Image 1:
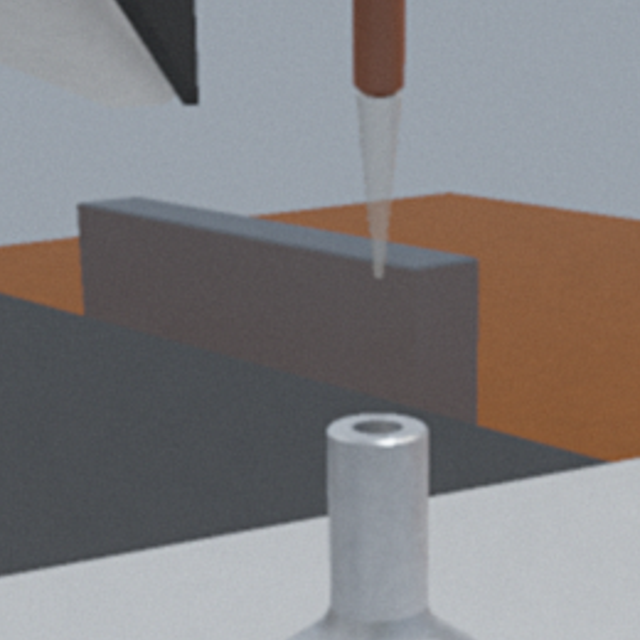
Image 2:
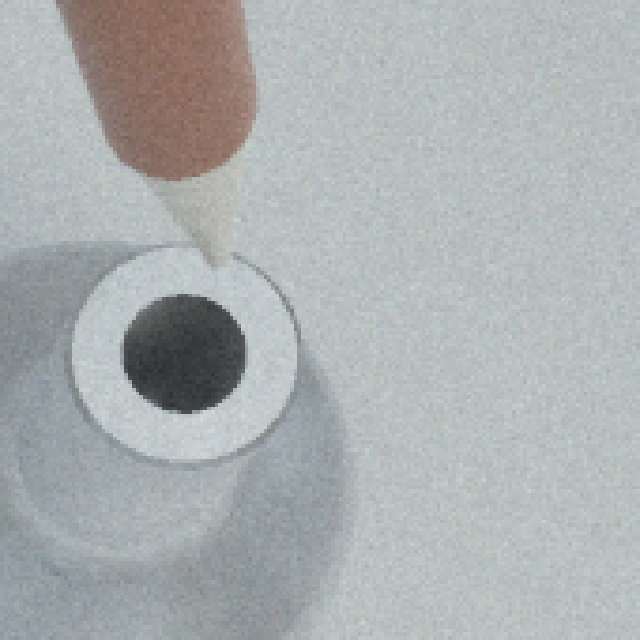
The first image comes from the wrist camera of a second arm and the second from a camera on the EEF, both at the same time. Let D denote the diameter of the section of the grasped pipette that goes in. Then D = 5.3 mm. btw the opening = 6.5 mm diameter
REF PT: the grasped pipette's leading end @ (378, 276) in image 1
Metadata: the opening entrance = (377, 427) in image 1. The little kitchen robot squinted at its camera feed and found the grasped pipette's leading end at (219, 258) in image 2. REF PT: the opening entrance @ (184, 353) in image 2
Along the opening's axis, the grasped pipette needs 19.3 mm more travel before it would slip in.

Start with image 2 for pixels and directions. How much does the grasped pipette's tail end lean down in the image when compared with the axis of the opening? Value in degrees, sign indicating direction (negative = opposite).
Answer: 1
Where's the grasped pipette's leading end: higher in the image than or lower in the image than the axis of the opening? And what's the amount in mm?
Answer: 0 mm
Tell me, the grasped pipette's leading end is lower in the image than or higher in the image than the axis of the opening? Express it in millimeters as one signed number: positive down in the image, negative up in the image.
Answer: 0
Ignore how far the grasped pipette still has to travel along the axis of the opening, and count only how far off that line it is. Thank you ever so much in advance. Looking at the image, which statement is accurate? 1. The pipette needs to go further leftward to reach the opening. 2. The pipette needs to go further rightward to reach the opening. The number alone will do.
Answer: 2
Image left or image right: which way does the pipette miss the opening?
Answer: Image left
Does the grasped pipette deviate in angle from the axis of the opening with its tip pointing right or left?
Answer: Right
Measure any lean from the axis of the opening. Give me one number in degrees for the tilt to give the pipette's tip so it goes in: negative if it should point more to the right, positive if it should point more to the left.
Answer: +14°
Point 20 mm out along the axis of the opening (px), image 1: (376, 267)
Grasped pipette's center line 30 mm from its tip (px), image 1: (379, 25)
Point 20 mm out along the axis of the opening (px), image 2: (257, 245)
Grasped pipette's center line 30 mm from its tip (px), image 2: (163, 50)
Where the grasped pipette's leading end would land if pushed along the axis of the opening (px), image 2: (153, 361)
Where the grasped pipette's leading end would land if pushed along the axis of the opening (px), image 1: (380, 430)
